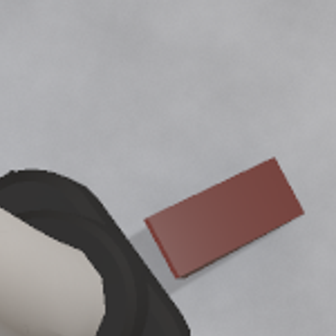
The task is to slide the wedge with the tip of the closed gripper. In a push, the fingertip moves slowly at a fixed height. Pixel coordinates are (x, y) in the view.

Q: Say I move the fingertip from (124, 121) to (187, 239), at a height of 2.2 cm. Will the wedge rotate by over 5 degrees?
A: Yes.
